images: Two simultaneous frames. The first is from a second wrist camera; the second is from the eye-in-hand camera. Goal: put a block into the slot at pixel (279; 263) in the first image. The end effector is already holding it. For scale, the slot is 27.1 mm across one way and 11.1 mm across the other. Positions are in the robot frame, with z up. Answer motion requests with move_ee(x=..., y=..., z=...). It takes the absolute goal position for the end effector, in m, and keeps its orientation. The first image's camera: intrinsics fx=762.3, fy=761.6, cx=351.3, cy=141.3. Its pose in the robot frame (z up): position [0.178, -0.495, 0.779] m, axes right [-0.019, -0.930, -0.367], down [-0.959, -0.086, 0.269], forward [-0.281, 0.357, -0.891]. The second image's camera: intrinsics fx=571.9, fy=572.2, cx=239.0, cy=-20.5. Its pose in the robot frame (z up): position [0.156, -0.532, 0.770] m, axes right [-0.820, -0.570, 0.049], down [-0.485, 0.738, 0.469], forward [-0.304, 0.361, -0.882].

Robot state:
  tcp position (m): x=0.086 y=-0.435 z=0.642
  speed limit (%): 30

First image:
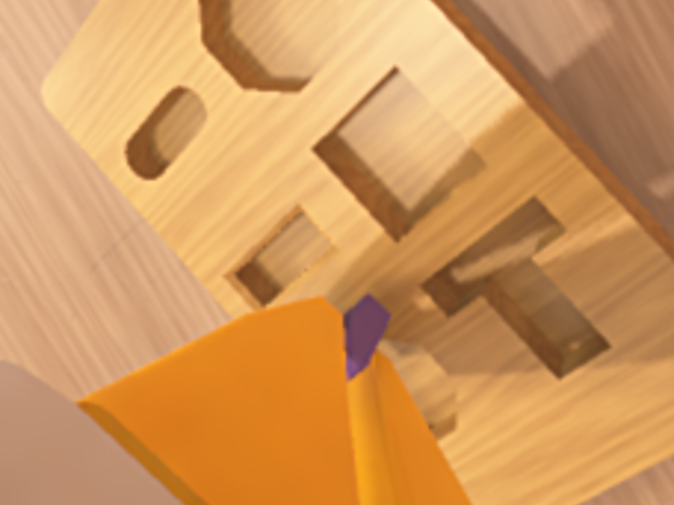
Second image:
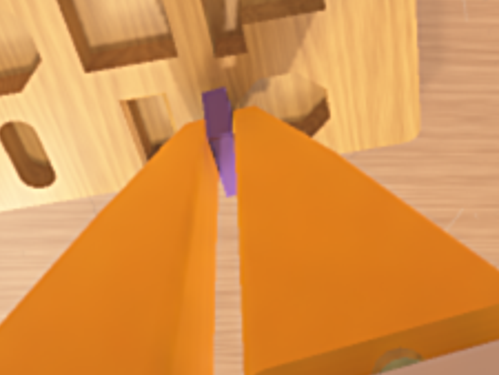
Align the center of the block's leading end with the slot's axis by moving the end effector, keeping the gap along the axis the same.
move_ee(x=0.099, y=-0.417, z=0.642)
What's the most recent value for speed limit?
30%
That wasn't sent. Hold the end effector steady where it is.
move_ee(x=0.086, y=-0.435, z=0.642)
